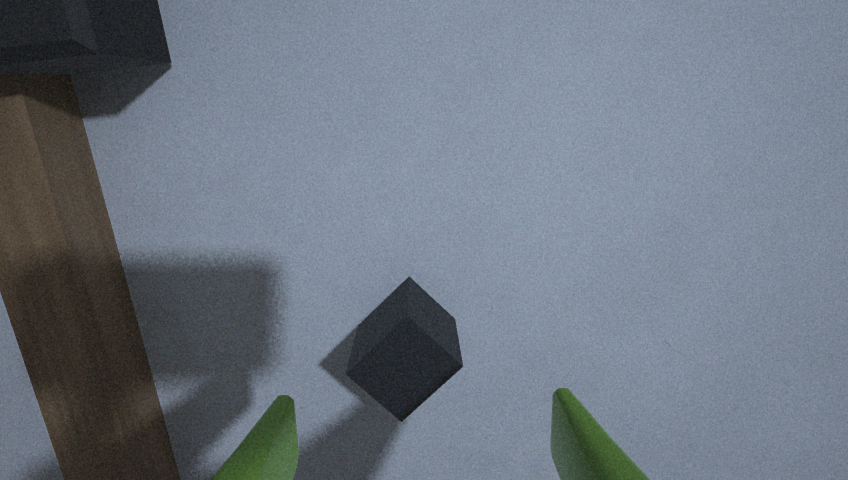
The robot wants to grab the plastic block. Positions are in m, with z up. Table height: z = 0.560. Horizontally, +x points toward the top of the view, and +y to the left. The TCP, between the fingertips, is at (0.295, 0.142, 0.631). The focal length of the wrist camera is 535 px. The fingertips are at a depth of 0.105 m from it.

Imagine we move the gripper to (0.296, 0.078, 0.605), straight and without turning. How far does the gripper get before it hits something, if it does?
All the way

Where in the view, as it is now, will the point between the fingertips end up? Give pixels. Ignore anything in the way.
(684, 356)

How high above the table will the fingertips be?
0.045 m
